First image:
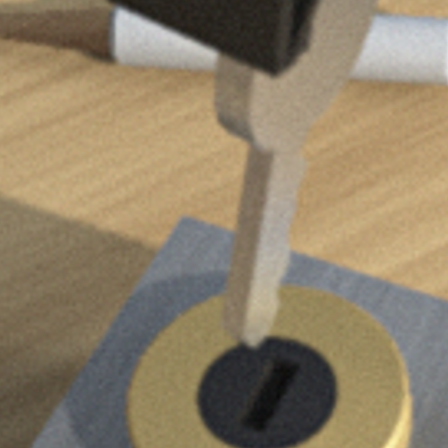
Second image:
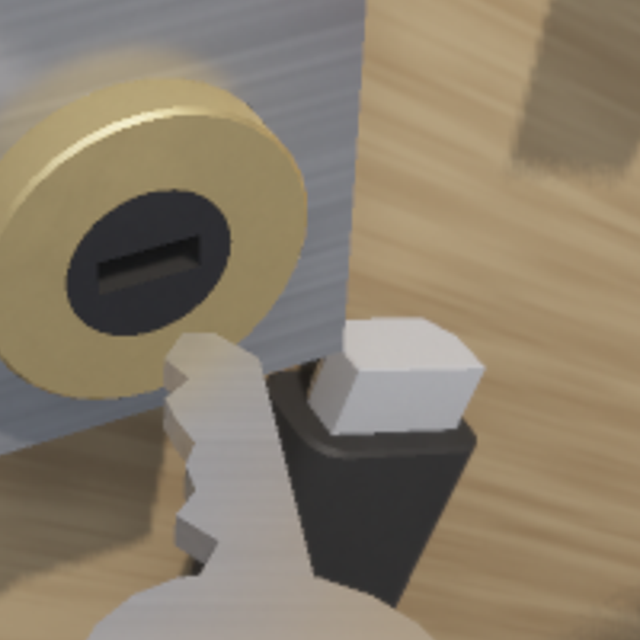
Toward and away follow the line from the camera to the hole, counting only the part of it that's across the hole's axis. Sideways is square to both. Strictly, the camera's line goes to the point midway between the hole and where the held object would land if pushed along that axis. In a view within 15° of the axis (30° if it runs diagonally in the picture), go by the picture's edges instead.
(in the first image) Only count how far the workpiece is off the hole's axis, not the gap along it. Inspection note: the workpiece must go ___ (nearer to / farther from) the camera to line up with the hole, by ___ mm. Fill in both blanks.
Nearer to, 0.7 mm

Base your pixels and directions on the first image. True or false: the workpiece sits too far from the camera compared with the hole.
True

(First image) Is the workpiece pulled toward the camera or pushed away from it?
pushed

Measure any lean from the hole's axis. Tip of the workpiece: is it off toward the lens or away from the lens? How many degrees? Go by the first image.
Toward the lens, 12°

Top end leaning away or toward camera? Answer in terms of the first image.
away

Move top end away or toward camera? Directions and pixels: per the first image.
toward

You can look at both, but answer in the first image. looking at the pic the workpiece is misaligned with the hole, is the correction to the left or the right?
to the right

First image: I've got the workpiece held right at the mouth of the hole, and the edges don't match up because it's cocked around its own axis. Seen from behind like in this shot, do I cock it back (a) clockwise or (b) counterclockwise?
b

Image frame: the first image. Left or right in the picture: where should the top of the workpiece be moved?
Left
